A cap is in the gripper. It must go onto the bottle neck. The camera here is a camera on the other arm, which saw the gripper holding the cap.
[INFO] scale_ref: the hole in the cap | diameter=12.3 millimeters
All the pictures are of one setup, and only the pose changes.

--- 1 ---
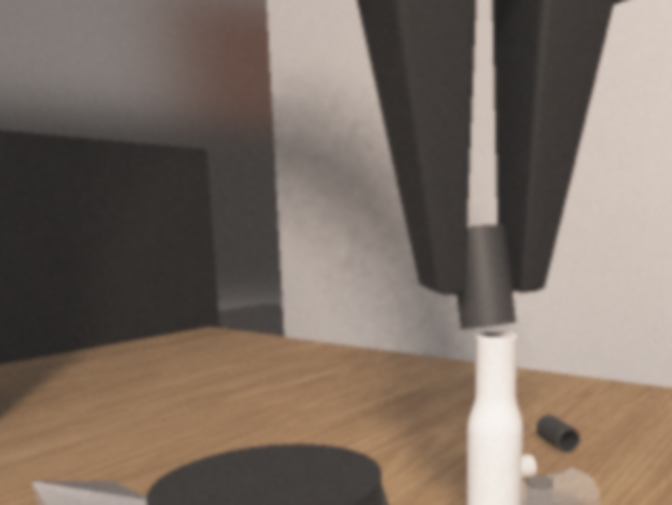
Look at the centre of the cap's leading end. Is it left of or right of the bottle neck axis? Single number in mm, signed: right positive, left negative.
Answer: -2.2

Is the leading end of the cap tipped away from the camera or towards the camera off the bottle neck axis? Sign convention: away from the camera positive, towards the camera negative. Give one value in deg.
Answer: -9
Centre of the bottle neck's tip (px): (496, 335)

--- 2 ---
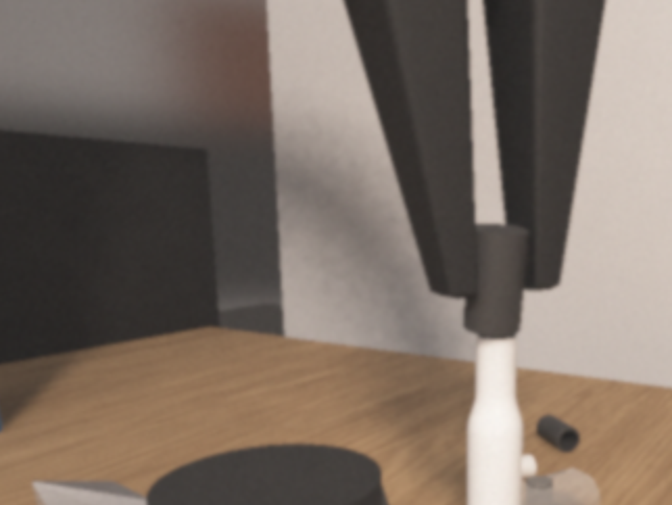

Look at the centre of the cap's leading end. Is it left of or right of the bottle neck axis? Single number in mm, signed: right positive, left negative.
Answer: -1.4

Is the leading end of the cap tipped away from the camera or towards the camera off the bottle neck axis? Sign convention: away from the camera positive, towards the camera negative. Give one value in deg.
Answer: 8
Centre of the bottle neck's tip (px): (496, 335)

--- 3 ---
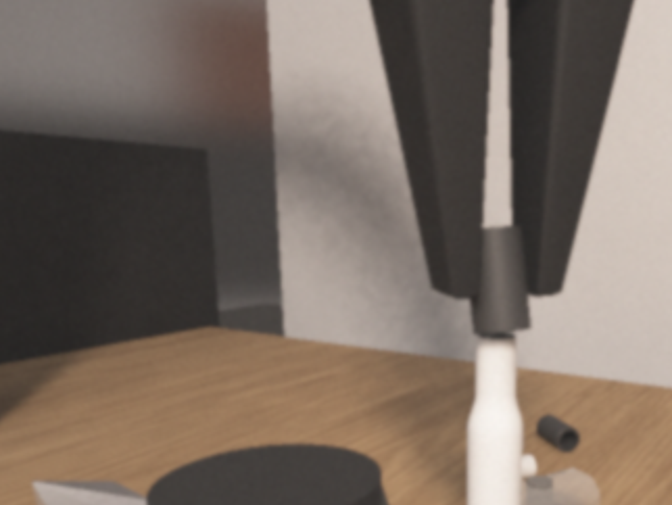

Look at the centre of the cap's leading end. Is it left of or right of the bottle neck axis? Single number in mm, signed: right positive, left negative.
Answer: 1.6

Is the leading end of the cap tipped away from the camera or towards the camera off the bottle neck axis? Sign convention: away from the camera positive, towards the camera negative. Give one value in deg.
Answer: -8
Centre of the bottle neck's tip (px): (496, 335)

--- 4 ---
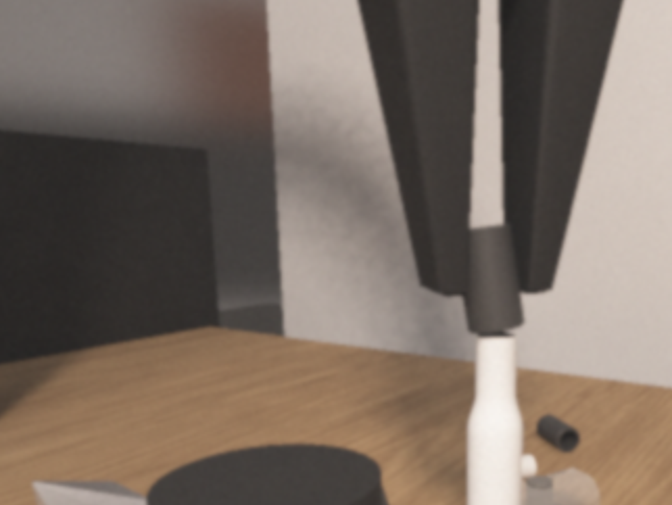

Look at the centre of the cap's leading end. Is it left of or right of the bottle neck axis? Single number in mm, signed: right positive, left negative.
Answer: 0.0

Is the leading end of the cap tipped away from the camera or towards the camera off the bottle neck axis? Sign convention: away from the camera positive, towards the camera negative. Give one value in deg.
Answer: 0
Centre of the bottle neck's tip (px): (496, 335)

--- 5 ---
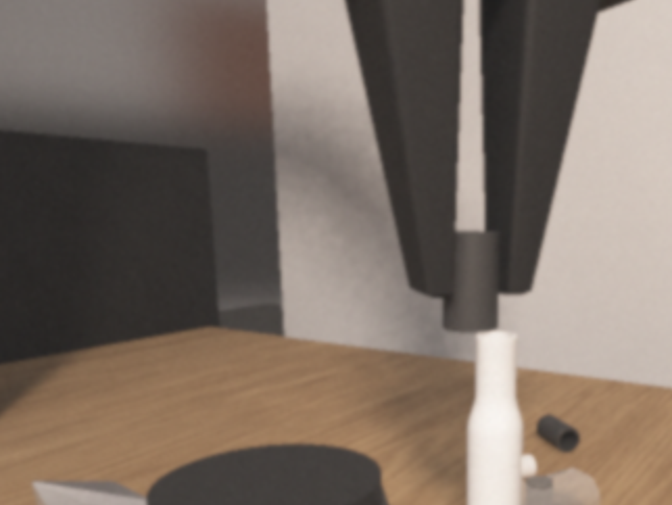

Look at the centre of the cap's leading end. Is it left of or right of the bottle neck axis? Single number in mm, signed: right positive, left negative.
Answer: -7.4

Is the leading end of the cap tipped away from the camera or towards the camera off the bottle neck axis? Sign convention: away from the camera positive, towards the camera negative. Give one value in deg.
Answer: 0
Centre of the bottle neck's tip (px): (496, 335)

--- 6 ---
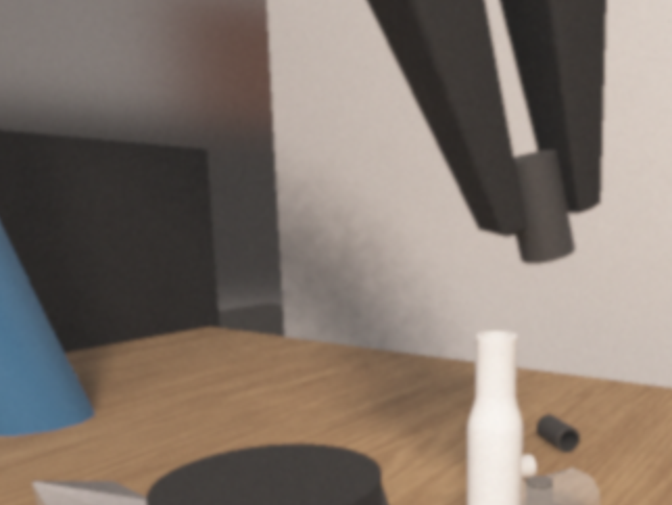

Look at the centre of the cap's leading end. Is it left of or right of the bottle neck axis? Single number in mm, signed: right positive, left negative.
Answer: 14.1

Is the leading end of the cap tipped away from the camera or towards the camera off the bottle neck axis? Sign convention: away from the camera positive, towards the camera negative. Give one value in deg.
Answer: 11
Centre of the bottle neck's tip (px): (496, 335)

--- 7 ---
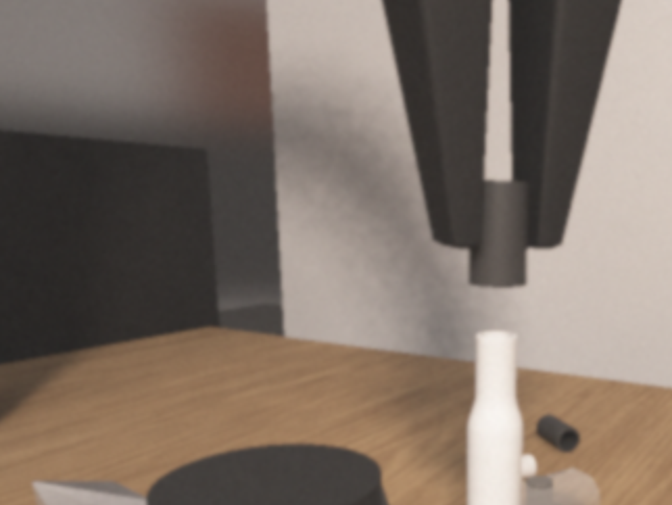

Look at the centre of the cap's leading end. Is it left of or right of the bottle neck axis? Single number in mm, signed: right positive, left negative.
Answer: 0.0

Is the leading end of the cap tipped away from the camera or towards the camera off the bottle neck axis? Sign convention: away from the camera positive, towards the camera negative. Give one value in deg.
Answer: 0
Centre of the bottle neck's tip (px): (496, 335)

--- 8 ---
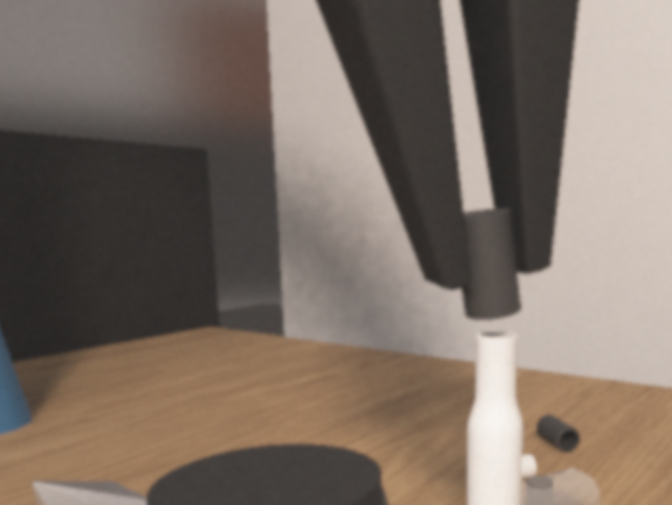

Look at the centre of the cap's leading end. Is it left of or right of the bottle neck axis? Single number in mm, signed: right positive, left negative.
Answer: -1.0

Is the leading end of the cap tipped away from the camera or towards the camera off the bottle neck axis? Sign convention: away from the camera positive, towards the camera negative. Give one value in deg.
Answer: 6
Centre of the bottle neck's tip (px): (496, 335)
